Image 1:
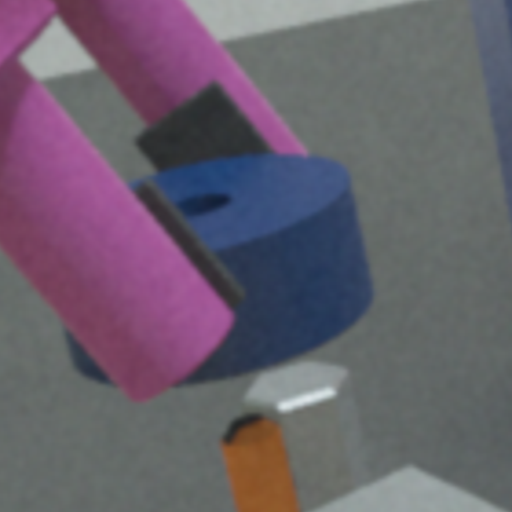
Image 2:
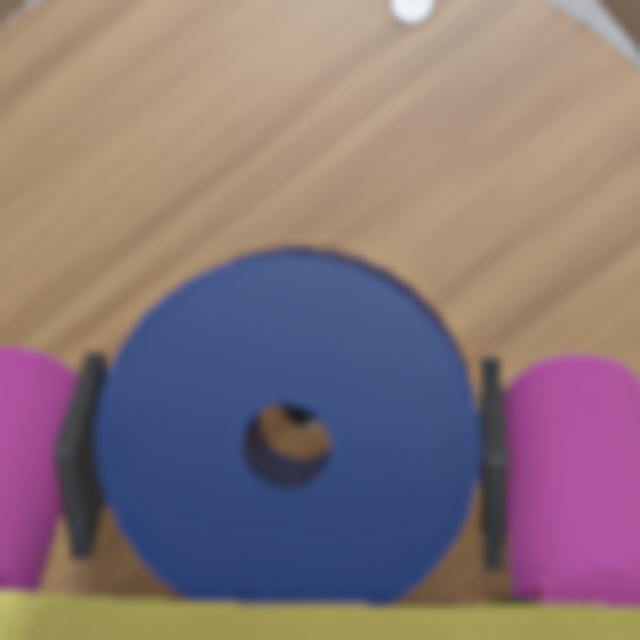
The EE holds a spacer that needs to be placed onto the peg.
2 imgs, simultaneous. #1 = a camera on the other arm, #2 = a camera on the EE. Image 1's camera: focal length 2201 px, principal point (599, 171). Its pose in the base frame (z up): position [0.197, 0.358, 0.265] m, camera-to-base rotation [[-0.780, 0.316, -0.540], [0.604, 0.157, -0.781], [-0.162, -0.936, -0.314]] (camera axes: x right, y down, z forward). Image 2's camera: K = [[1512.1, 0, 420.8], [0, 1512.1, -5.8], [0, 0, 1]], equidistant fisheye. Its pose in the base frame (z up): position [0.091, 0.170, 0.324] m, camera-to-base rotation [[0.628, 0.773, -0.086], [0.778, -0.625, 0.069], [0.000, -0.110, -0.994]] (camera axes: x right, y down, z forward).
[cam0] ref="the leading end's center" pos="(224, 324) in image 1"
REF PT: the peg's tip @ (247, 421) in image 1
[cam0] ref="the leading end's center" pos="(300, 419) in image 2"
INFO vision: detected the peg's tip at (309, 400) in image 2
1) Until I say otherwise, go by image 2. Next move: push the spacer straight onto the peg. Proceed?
Yes. It's lined up and straight, so guide it straight on.
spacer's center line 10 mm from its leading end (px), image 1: (204, 240)
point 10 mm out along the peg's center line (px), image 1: (227, 340)
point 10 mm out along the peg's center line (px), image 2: (302, 416)
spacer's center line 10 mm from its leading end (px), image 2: (290, 438)
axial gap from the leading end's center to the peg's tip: 11.9 mm
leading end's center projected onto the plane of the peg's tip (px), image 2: (309, 400)
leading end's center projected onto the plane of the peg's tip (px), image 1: (247, 421)
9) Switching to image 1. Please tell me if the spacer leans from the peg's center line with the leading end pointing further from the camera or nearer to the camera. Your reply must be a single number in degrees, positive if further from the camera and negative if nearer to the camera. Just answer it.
-1
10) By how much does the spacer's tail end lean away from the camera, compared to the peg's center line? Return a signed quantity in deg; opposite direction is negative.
1
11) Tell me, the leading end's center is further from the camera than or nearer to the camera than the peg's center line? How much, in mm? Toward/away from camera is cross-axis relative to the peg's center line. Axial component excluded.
0.0 mm
